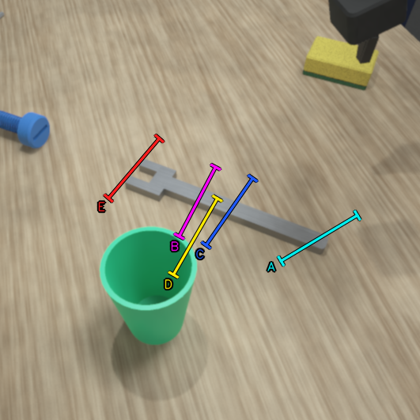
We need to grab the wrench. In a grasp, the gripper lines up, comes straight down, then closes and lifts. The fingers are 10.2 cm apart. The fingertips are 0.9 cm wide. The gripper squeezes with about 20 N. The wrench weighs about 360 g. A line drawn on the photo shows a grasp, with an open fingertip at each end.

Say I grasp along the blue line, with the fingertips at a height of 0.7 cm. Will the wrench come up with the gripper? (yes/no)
yes
